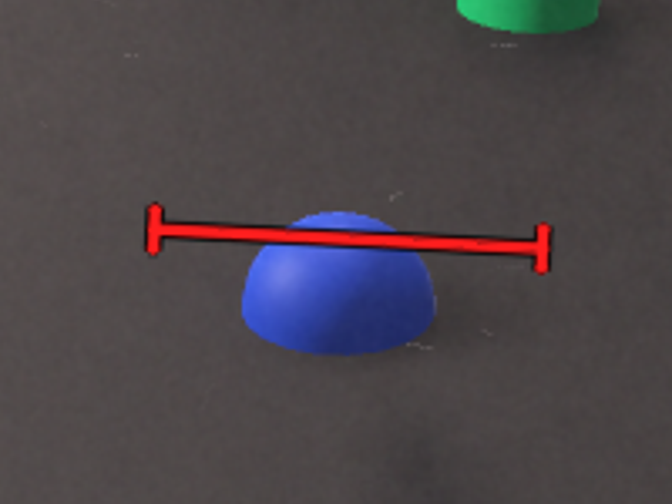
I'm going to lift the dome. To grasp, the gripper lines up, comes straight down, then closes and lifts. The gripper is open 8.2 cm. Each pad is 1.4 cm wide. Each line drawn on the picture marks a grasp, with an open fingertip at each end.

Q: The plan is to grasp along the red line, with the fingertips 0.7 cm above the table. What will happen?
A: It slips out of the fingers as they lift.
